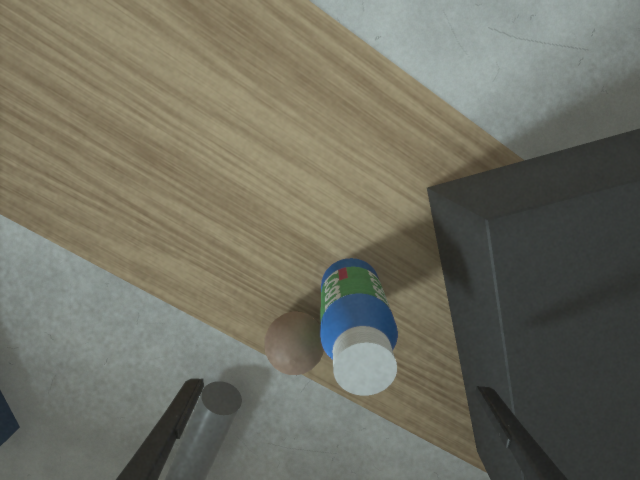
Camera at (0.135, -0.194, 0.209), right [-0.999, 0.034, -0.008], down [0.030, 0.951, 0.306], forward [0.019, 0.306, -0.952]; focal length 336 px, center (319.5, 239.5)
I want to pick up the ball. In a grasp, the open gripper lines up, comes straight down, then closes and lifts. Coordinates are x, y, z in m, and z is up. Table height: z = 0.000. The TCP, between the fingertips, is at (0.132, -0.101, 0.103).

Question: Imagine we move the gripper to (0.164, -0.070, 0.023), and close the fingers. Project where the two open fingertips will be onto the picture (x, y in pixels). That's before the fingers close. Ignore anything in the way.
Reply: (202, 334) and (365, 339)

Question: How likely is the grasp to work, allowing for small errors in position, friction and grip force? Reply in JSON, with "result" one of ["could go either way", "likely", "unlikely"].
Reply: {"result": "could go either way"}

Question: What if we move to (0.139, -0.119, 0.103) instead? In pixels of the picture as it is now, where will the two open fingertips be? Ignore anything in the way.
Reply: (177, 342) and (460, 350)

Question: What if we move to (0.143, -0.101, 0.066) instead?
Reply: (206, 330) and (420, 336)

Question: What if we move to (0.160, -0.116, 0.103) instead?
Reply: (123, 350) and (403, 358)

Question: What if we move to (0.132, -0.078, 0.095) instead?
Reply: (217, 412) and (461, 418)

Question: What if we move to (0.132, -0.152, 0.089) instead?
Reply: (197, 246) and (474, 253)

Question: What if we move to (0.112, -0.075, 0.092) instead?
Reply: (263, 411) and (502, 418)

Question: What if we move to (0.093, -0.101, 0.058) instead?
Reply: (308, 318) and (513, 324)
